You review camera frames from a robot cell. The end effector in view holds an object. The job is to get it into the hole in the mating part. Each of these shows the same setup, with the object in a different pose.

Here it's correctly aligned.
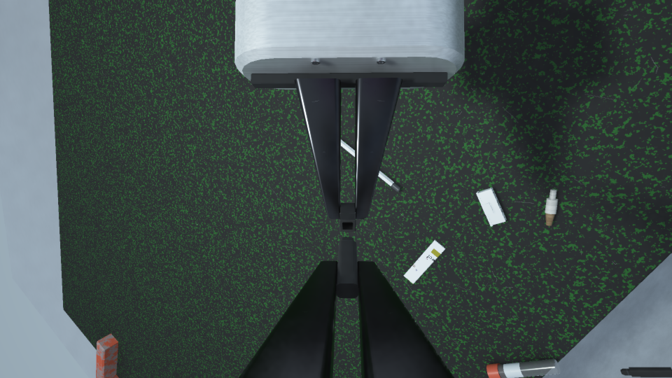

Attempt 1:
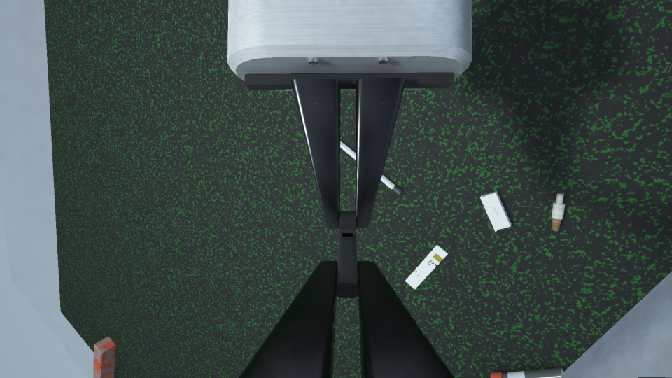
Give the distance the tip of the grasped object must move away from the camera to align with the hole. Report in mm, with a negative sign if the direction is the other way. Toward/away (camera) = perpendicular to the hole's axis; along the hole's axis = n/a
0.0
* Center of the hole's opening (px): (347, 236)
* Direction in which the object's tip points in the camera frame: [0.03, -0.34, 0.94]

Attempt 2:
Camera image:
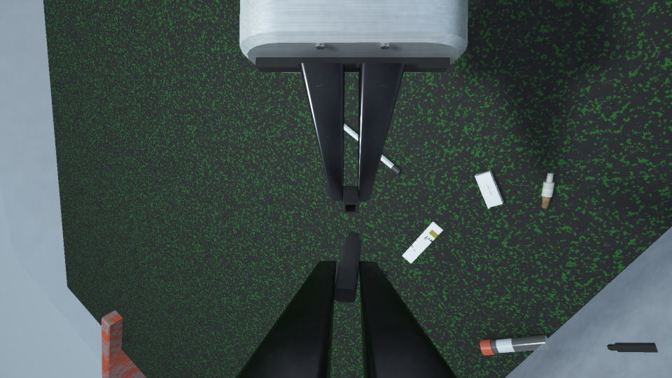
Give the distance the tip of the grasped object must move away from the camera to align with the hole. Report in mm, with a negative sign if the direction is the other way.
-1.9
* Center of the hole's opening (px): (350, 208)
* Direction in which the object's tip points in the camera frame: [0.14, -0.45, 0.88]

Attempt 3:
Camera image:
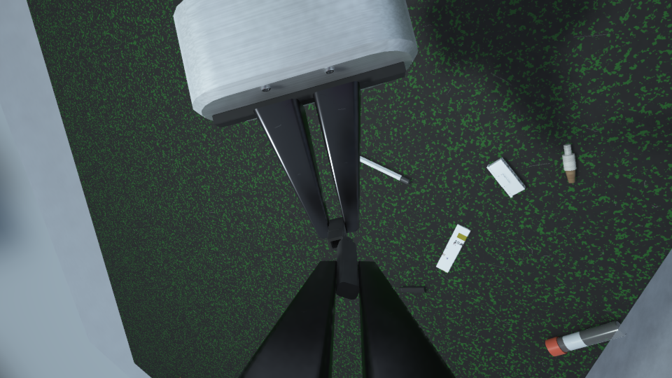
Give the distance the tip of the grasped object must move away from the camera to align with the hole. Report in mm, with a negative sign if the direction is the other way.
6.2
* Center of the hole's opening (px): (336, 243)
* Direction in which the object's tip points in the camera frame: [0.02, -0.34, 0.94]

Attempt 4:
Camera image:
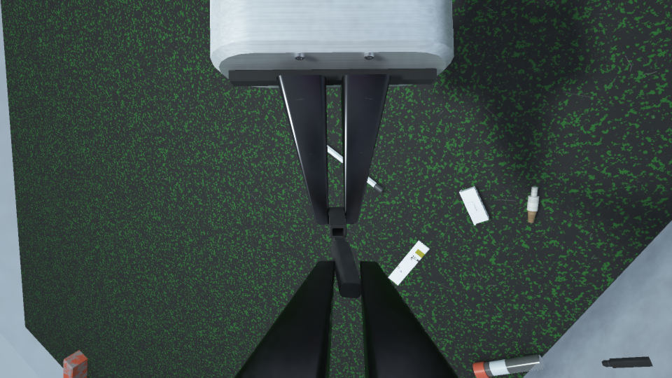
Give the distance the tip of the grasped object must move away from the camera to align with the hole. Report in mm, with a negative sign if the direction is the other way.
-2.3
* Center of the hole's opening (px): (338, 232)
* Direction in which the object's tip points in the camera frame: [-0.11, -0.33, 0.94]

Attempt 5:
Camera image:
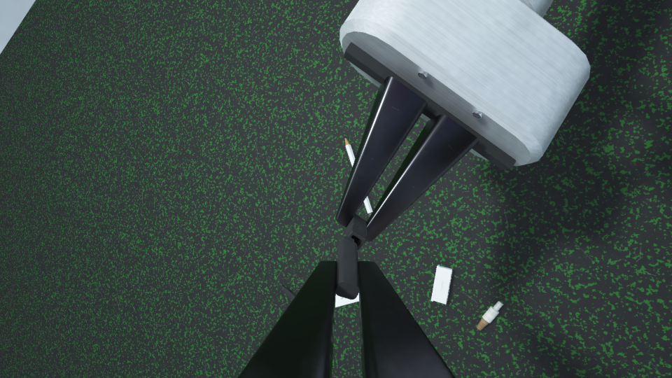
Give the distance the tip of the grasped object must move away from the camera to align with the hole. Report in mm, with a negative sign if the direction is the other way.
0.9
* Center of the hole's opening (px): (355, 241)
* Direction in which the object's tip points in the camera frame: [0.03, -0.34, 0.94]

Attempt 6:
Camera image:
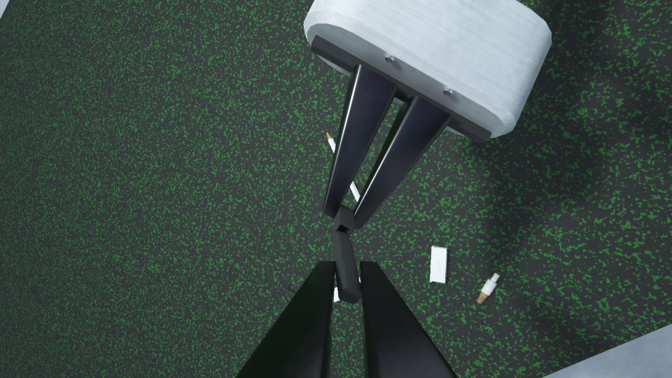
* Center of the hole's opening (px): (343, 230)
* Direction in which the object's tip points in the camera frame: [-0.08, -0.46, 0.89]
